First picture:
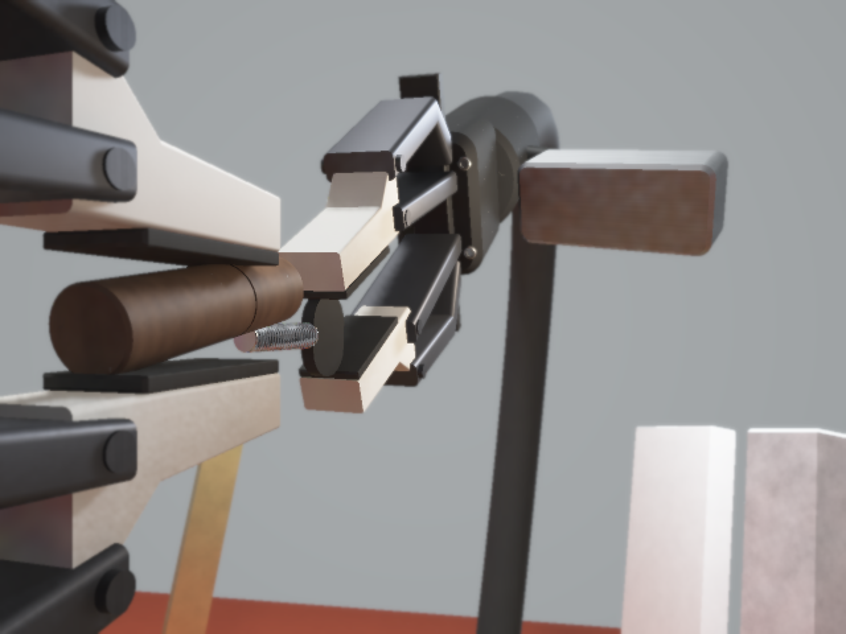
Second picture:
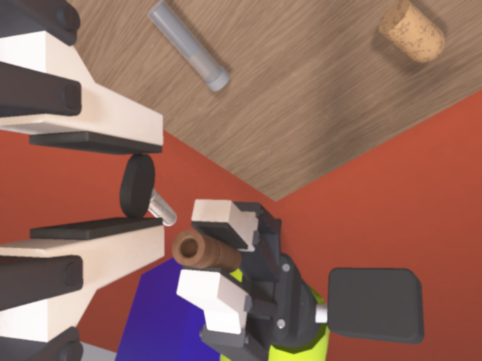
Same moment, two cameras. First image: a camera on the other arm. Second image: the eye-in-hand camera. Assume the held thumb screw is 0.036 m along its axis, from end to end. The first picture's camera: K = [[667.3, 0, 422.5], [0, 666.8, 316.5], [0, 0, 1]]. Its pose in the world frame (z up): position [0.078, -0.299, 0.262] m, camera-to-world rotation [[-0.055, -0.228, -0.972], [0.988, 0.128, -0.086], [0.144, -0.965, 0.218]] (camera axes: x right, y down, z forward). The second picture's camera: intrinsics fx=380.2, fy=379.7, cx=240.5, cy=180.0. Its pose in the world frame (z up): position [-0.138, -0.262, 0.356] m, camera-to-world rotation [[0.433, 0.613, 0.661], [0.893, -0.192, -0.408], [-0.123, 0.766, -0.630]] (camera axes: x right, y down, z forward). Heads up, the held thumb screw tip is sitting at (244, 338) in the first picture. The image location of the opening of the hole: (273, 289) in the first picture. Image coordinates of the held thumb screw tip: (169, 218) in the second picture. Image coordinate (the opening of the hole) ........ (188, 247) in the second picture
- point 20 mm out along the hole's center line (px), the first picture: (318, 278)
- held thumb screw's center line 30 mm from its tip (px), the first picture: (324, 334)
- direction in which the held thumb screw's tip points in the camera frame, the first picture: [-0.39, 0.00, -0.92]
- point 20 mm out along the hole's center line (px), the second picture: (161, 239)
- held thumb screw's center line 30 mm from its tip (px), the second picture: (137, 184)
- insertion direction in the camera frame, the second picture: [0.28, 0.28, 0.92]
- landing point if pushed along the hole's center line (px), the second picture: (171, 219)
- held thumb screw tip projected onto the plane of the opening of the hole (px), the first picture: (239, 339)
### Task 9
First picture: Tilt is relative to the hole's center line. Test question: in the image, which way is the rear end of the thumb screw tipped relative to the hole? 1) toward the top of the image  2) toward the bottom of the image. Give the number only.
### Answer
2
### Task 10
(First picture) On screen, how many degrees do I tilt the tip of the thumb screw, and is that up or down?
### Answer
11°, down
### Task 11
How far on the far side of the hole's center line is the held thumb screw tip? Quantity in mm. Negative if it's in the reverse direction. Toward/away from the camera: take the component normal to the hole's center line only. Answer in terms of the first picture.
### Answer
10.3
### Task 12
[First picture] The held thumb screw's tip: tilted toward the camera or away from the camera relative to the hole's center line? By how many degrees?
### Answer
away, 4°
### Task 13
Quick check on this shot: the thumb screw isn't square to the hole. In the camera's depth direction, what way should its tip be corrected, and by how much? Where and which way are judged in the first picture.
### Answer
Toward the camera, 4°
